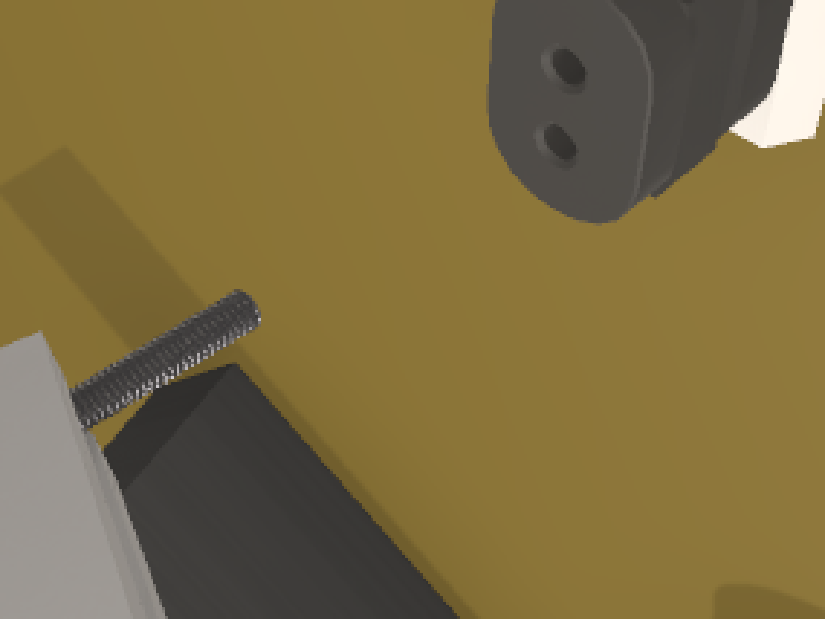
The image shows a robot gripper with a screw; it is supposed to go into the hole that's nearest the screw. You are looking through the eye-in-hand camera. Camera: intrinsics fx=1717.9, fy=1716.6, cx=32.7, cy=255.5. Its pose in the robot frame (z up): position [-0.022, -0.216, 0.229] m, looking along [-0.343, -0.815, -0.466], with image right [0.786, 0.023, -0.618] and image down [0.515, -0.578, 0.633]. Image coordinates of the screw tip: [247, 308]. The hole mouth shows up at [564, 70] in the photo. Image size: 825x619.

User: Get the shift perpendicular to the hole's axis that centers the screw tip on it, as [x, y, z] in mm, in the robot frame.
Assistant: [-0.3, -0.9, -0.1]

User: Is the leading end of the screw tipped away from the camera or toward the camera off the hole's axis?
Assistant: Away

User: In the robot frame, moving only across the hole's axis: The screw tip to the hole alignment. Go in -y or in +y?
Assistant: -y

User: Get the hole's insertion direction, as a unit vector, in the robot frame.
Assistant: [0.21, 0.05, -0.98]

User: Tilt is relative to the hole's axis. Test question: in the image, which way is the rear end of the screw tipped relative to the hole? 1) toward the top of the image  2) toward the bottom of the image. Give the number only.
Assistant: 1

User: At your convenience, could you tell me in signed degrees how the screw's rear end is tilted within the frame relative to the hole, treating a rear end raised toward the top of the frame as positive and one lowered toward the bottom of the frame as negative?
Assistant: +5.1°

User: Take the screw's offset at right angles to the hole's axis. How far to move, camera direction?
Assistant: 1.0 mm away from the camera.

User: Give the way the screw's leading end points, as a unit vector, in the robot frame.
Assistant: [0.26, -0.06, -0.96]

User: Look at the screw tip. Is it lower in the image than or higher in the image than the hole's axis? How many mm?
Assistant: Higher, 0.1 mm
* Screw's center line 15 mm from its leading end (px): [143, 370]
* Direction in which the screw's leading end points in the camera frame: [0.80, -0.44, 0.40]
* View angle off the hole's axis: 52.4°
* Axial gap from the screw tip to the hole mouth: 54.5 mm
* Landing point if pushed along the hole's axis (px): [567, 66]
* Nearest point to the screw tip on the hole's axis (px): [244, 310]
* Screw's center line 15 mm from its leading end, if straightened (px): [147, 383]
